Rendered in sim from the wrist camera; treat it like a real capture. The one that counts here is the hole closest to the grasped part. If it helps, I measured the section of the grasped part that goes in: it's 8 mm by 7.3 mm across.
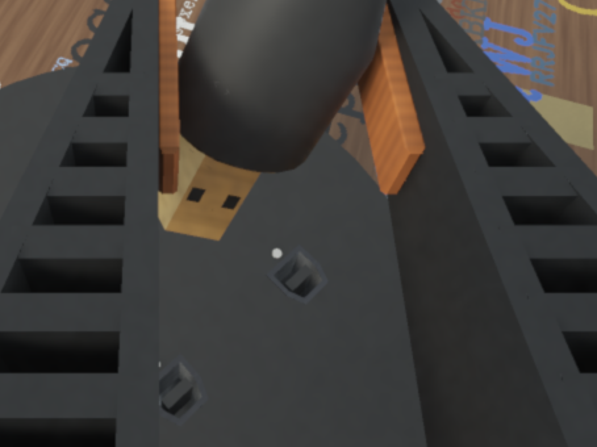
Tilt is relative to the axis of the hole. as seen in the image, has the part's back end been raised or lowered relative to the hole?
it's been raised.
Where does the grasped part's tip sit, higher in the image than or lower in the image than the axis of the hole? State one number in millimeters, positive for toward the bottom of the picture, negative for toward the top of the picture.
0.4
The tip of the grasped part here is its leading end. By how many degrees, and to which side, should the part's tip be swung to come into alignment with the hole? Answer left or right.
19 degrees, right
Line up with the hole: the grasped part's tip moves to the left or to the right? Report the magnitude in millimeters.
right, 0.6 mm
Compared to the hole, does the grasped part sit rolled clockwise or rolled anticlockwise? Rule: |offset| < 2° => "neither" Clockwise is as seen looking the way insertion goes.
clockwise
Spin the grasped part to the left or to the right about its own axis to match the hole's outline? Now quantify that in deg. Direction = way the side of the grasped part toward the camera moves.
right, 41°
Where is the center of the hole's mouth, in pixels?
(177, 391)
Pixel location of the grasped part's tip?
(188, 208)
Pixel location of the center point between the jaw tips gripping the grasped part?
(263, 0)
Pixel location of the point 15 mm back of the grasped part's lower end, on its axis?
(248, 99)
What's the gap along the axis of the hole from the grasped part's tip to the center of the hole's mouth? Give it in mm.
Hard to tell from nearly end-on: roughly 72 to 87 mm. A look from the side would settle it.
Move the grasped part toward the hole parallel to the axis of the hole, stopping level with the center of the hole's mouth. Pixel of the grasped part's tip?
(174, 393)
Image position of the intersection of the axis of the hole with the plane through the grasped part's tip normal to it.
(193, 205)
